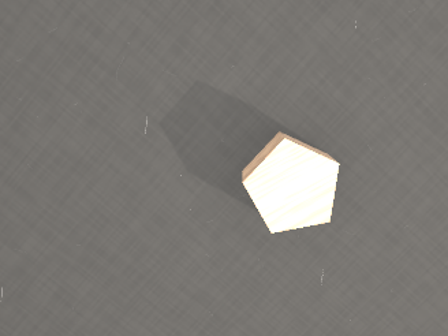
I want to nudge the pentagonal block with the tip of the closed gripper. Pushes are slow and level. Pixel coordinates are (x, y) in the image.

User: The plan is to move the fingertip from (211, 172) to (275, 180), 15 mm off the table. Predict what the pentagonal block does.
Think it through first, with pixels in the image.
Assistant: In the image, it goes mostly right.
The center of mass is at (290, 182).
The push's line passes through the center of mass.
Pushing right, through the center of mass, slides it with almost no turn.
Answer: It slides along with almost no turn.
